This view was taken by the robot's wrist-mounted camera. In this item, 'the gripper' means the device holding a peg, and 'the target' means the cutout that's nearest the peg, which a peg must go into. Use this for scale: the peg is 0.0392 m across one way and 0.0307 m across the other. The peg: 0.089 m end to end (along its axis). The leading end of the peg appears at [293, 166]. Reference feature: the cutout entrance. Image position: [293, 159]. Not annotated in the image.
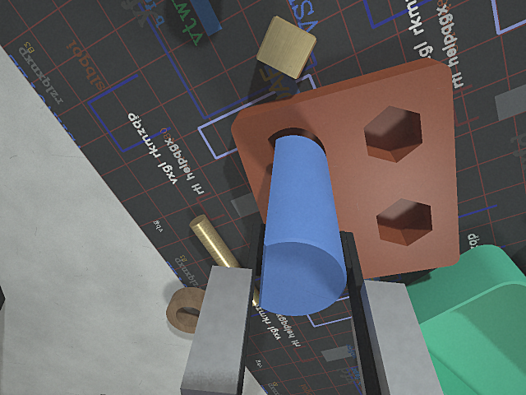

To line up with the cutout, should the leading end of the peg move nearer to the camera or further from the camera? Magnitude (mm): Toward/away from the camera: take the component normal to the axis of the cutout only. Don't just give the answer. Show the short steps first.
Tip at [293, 166], cutout at [293, 159]
Gap along the axis ≈ 10.8 mm
Pushed straight in, it lands at [293, 159]
Its miss has a component of 0.2 px nearer to the camera
Scale that way ≈ 1.54 px/mm
Offset = 0.2 / 1.54 = 0.1 mm
Answer: 0.1 mm further
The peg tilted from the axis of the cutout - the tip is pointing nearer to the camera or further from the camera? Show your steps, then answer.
If it were straight, the peg would be seen about 24° from end-on
It's seen about 28° from end-on
Its tail end leans 28 - 24 = 4° further from the camera, so its tip points nearer to the camera
Answer: nearer
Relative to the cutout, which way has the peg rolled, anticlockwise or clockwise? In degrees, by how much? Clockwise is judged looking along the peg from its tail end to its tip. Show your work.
Across its tip, its midline runs from [268, 164] to [318, 168]
Matched to the cutout, that would run from [269, 172] to [317, 160]
So it's rolled about 21° clockwise
Answer: 21 degrees clockwise
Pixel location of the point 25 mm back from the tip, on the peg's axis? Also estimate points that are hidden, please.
[292, 189]
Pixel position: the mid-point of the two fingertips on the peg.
[301, 235]
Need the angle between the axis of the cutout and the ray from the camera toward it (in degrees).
23
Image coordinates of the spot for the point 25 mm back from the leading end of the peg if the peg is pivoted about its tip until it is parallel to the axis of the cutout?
[292, 186]
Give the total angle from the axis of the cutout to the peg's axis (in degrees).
4
